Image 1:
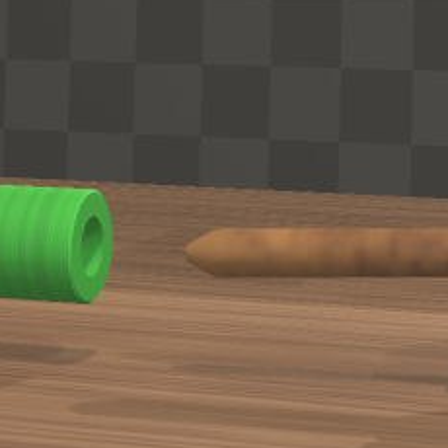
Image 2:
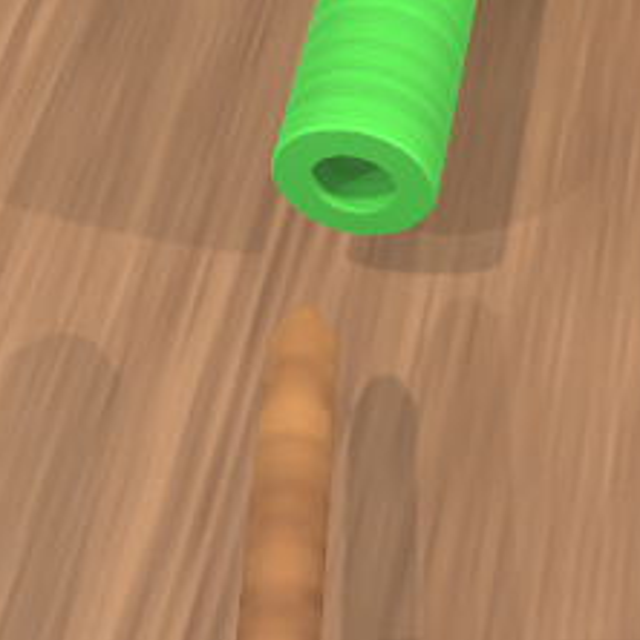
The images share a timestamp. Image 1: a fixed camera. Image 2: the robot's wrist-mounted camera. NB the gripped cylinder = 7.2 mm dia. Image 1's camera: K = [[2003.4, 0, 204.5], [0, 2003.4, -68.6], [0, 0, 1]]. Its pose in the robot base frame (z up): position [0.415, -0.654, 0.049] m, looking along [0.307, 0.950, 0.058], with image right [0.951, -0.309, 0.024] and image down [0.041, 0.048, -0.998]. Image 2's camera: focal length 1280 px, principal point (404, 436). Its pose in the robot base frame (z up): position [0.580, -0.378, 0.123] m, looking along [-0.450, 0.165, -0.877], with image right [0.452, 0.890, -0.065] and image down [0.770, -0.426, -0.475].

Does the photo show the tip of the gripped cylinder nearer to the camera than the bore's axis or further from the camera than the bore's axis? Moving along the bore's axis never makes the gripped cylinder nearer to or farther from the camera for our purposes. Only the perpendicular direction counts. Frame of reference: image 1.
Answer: nearer

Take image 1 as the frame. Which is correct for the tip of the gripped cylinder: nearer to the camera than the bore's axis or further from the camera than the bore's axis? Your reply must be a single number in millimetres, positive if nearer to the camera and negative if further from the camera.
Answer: 1.6

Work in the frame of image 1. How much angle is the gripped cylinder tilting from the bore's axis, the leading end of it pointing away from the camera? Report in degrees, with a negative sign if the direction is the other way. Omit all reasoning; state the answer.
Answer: -8

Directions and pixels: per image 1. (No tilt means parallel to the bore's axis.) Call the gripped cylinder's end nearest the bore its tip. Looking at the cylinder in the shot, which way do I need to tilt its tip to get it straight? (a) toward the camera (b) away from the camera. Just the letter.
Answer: b

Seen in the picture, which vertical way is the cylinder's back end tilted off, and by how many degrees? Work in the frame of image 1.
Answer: Up, 3°
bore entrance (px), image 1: (92, 246)
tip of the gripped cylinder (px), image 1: (187, 253)
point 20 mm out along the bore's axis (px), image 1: (213, 253)
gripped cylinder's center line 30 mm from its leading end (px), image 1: (383, 253)
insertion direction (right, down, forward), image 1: [-0.95, 0.00, 0.32]
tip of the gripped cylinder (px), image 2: (305, 311)
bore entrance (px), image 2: (352, 185)
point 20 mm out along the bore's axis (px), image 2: (314, 344)
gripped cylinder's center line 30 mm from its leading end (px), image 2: (282, 588)
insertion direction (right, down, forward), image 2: [0.17, -0.87, 0.46]
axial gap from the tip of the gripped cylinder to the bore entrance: 16.3 mm
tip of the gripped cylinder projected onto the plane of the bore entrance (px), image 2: (337, 183)
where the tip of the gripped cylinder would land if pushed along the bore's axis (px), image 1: (88, 247)
